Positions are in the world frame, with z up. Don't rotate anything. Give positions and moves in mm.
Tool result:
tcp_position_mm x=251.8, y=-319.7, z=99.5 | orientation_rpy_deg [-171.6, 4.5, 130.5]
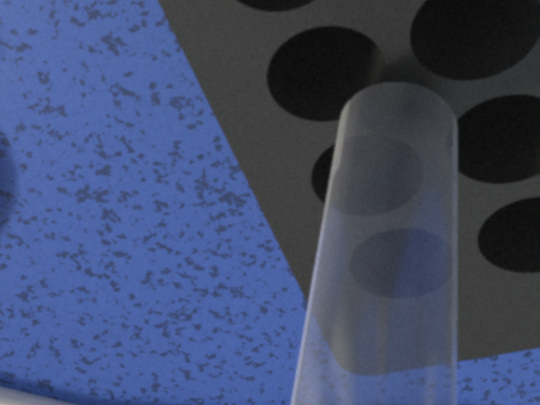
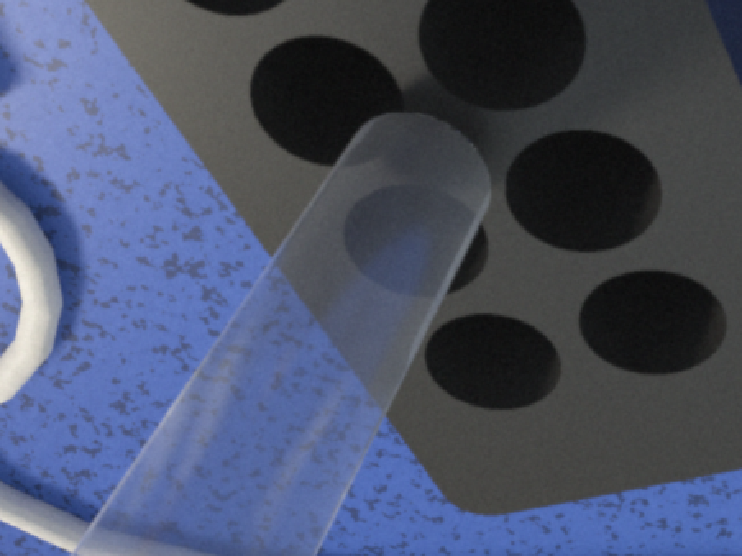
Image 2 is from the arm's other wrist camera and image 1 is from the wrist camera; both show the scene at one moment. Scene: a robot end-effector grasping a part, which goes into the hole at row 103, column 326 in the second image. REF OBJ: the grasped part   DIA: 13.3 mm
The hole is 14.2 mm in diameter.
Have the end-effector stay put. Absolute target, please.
x=251.8, y=-319.7, z=99.5
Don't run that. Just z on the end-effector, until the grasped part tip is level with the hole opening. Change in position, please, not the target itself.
x=0.0, y=0.0, z=-2.4
